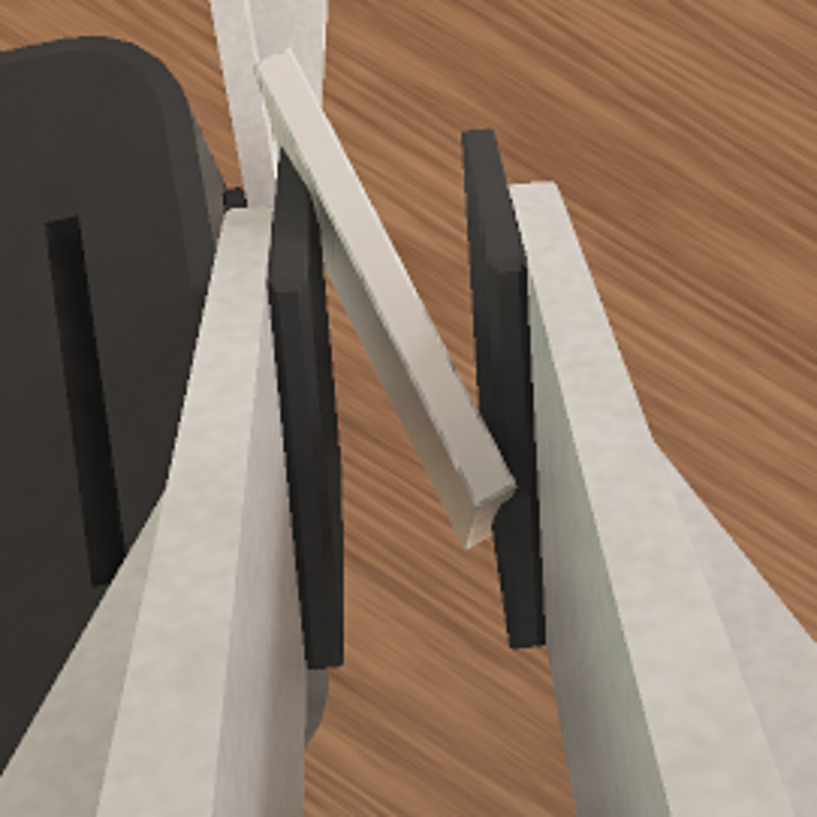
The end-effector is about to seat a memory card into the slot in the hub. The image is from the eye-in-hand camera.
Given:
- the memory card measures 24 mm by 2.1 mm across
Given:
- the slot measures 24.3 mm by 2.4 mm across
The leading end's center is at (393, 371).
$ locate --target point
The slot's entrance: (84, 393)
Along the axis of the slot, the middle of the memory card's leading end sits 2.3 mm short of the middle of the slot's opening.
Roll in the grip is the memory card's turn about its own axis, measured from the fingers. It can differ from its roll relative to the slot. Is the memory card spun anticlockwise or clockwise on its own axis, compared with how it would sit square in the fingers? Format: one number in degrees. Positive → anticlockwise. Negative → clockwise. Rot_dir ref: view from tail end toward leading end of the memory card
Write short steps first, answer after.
Across its leading end, its midline runs from (379, 379) to (407, 364)
Square in the fingers, that would run from (377, 373) to (409, 370)
So it's rolled about 23° anticlockwise
Final answer: 23
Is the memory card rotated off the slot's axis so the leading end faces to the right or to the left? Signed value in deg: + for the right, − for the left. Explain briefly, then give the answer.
Leading end at (393, 371)
30 mm back along its center line: (379, 272)
If it were straight, that would be at (379, 272)
The difference has a component of 0.0 px to the right
At about 20.38 px/mm, that's 0.0 / 20.38 = 0.0 mm
Its tail end leans asin(0.0 / 30) = 0° that way
Final answer: 0
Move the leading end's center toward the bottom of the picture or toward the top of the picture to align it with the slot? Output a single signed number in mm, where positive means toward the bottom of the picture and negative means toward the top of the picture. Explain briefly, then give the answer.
Leading end at (393, 371), slot at (84, 393)
Gap along the axis ≈ 2.3 mm
Pushed straight in, it lands at (394, 377)
Its miss has a component of 16.5 px toward the top of the picture
Scale that way ≈ 15.28 px/mm
Offset = 16.5 / 15.28 = 1.1 mm
Final answer: 1.1
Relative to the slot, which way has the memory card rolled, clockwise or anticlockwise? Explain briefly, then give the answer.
Across its leading end, its midline runs from (379, 379) to (407, 364)
Matched to the slot, that would run from (378, 375) to (409, 368)
So it's rolled about 15° anticlockwise
Final answer: anticlockwise
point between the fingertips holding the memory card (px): (400, 307)
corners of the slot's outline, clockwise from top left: (44, 223), (78, 215), (129, 578), (91, 587)
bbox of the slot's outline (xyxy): [44, 215, 129, 587]
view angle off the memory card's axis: 9°
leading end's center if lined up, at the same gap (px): (78, 387)
